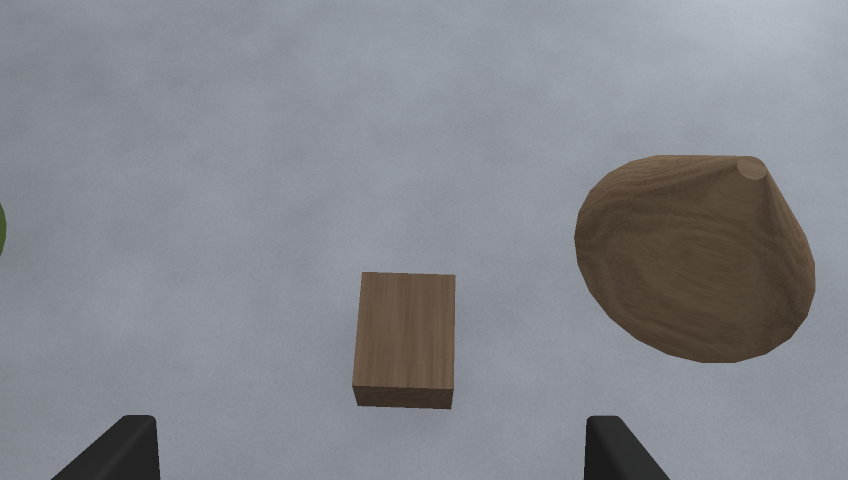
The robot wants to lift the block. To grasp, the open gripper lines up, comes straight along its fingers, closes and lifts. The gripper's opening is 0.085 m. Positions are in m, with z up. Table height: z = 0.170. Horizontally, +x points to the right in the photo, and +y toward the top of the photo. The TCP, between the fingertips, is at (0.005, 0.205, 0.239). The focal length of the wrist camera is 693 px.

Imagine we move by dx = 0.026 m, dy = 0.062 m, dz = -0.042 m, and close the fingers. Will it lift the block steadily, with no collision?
No.
